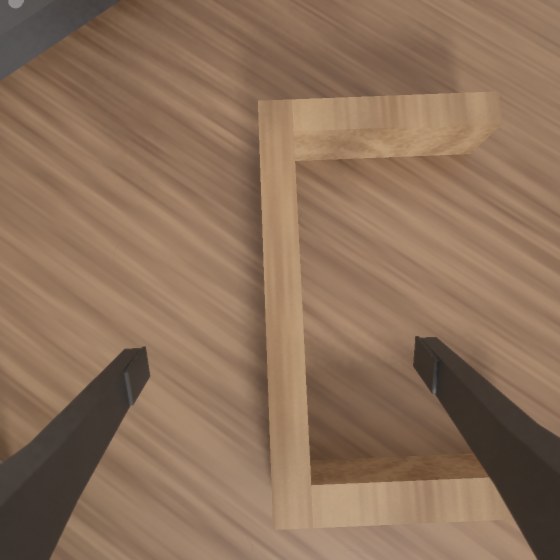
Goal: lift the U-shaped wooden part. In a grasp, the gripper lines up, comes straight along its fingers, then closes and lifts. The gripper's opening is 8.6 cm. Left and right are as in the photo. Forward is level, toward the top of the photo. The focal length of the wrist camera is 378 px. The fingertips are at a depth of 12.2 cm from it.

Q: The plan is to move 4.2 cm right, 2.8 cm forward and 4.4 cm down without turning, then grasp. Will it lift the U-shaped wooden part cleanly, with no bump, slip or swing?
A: No.
